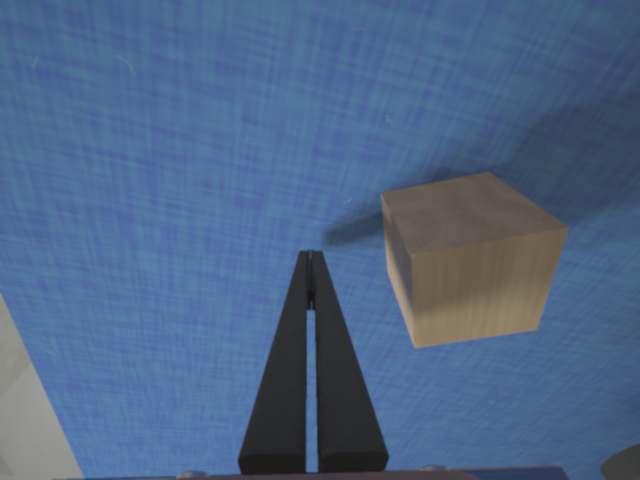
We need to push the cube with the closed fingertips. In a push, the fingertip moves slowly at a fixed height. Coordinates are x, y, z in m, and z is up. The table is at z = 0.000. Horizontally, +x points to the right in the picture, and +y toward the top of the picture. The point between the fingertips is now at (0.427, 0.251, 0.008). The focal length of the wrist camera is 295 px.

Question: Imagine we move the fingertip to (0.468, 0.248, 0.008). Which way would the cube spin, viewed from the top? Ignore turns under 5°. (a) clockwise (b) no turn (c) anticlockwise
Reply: c
